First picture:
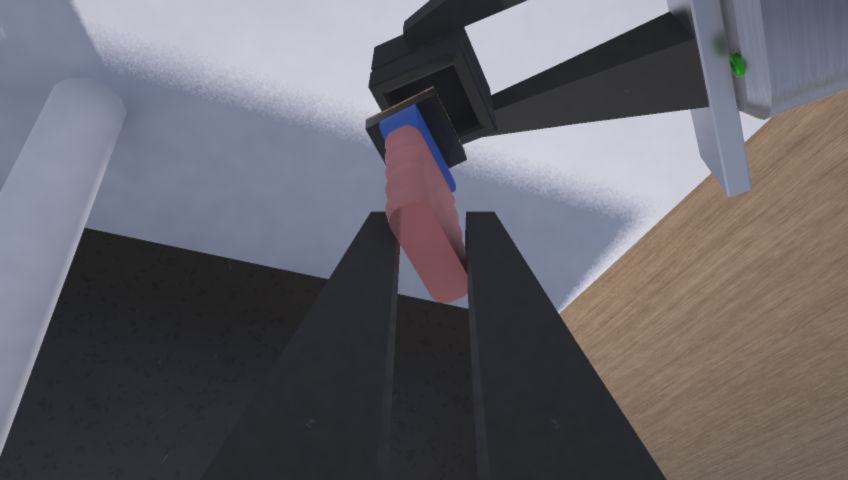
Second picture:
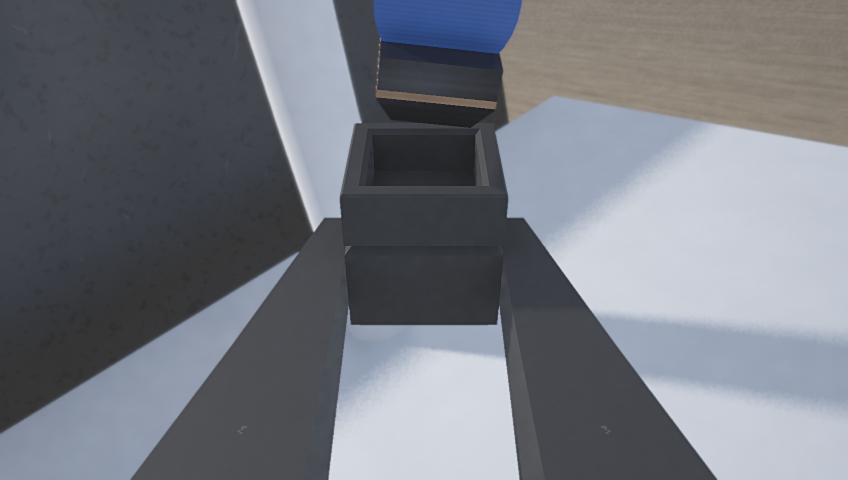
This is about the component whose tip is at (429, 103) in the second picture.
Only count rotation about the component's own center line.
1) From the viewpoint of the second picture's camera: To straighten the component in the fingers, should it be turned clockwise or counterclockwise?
clockwise
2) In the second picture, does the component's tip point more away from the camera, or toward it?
away
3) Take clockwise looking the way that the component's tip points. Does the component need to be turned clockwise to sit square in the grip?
yes
